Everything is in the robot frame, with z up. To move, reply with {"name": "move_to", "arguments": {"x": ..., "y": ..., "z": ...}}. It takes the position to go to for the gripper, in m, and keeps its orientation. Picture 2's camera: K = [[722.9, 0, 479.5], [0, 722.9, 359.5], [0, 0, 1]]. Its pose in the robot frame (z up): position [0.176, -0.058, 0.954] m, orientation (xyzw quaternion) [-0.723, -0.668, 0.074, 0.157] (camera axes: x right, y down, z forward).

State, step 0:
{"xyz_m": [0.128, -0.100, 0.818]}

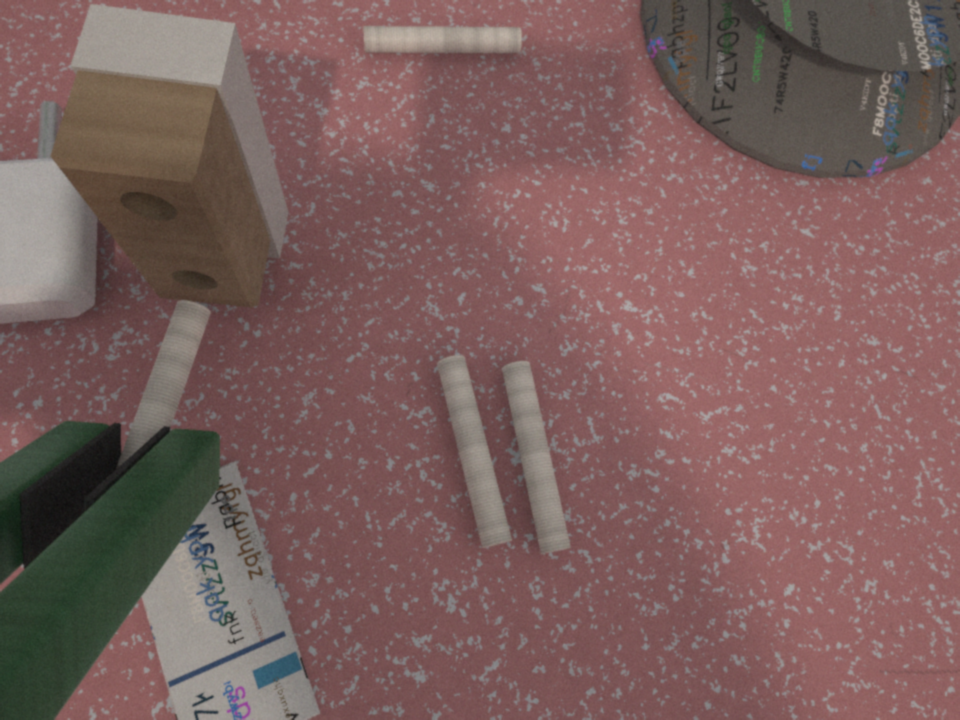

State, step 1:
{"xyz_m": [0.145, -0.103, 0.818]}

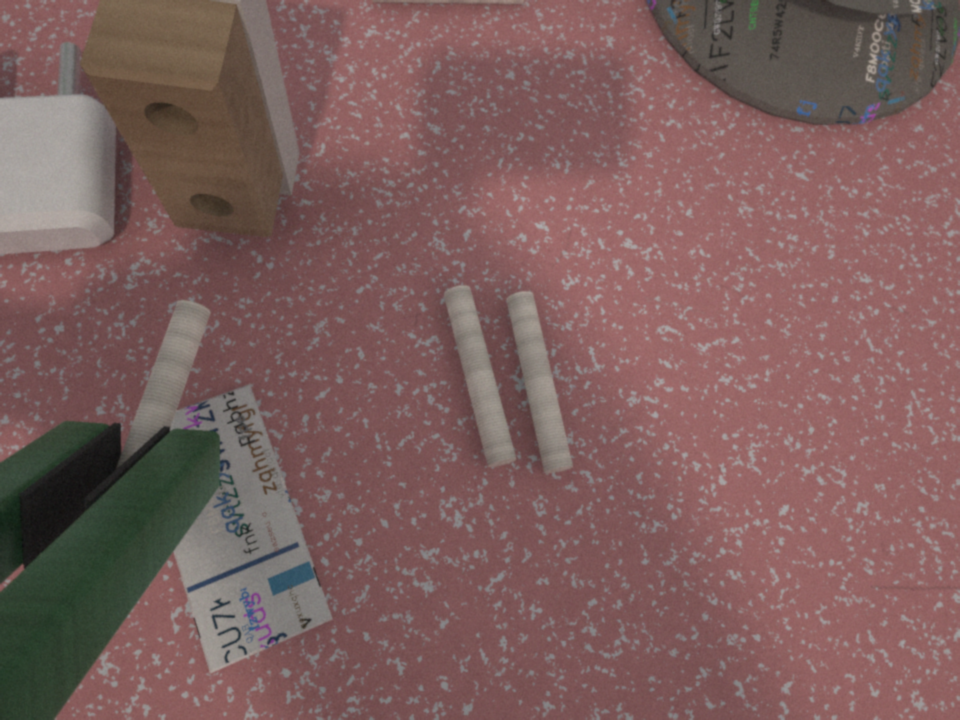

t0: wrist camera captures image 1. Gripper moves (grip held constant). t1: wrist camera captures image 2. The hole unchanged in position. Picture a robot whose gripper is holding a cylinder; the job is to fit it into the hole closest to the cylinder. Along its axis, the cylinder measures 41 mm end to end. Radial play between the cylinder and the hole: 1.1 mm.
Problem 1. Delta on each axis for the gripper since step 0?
[0.017, -0.003, 0.000]
